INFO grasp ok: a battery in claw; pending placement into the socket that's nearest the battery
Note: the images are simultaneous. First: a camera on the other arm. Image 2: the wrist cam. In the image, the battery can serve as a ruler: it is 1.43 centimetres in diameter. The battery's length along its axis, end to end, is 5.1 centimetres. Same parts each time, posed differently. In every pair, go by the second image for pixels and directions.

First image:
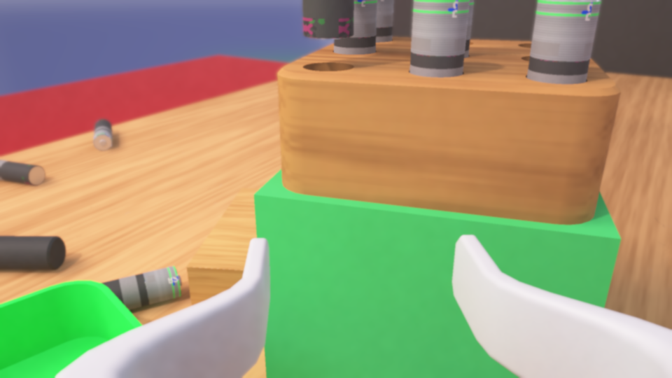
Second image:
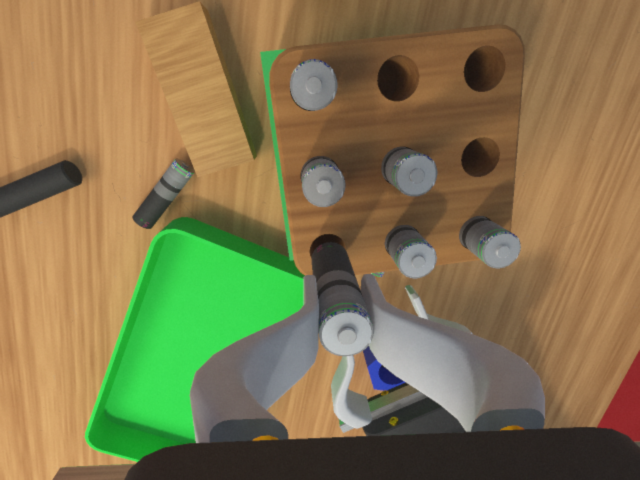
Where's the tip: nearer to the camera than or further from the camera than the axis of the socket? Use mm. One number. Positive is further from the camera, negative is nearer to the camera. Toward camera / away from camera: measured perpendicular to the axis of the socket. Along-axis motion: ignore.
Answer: 0.0
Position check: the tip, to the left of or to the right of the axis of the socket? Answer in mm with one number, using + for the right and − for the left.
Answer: 0.0
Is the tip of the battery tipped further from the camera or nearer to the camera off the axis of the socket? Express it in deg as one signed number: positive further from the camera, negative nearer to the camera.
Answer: 0

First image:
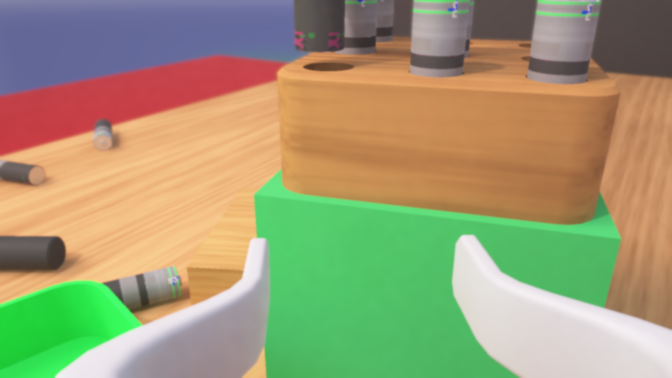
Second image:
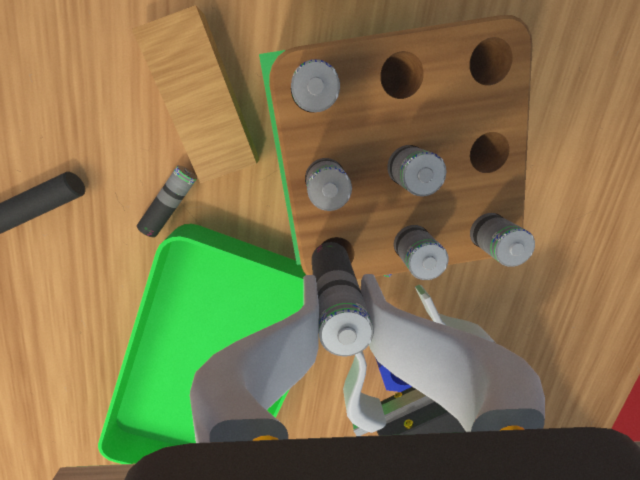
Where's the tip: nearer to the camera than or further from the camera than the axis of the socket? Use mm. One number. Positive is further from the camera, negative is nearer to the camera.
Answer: -0.8
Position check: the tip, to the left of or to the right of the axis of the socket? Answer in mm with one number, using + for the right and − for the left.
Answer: -2.7
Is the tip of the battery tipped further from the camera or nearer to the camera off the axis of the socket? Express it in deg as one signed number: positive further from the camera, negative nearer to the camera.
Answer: 0
